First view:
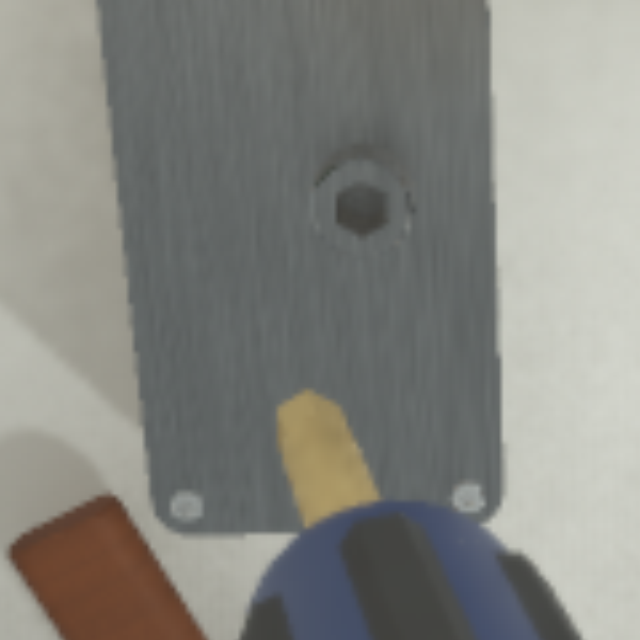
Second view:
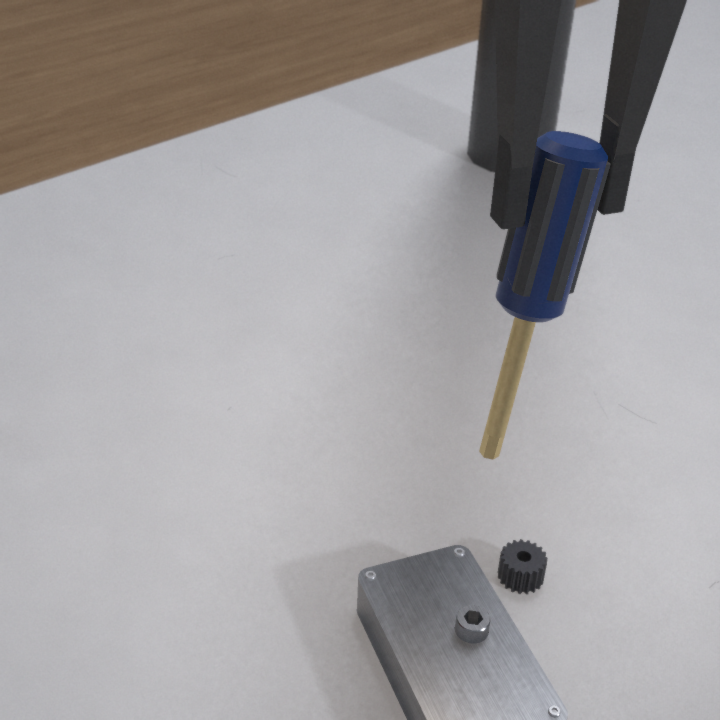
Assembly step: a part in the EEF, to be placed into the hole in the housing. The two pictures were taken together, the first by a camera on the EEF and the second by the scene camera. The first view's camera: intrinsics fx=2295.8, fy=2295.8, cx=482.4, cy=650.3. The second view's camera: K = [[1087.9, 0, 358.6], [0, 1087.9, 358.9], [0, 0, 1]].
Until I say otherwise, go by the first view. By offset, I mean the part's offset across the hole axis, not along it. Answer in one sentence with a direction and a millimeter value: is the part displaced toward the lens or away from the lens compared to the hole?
It is displaced 3 mm toward the lens.

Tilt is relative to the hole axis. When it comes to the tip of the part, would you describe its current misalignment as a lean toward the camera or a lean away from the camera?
Away

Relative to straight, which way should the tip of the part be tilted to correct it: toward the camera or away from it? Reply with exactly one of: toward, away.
toward

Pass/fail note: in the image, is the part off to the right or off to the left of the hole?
Off to the left

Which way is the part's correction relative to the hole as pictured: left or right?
Right

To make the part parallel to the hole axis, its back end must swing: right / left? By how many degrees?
left, 9°

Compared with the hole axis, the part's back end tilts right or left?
right
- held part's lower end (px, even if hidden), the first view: (308, 422)
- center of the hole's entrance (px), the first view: (361, 209)
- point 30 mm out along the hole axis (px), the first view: (350, 277)
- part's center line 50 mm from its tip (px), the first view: (370, 586)
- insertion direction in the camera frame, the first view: [0.00, -0.46, 0.89]
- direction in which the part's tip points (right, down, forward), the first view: [-0.18, -0.37, 0.91]
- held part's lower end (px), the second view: (488, 454)
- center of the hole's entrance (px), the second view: (473, 617)
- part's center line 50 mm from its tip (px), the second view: (520, 335)
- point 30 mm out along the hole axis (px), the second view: (480, 567)
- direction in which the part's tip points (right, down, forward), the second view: [-0.17, 0.87, 0.46]
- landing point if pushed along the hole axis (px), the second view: (467, 612)
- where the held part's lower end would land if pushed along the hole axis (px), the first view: (350, 186)

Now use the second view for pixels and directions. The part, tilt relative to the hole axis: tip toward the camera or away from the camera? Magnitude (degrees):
toward, 10°

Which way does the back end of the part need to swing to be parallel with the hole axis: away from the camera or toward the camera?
toward
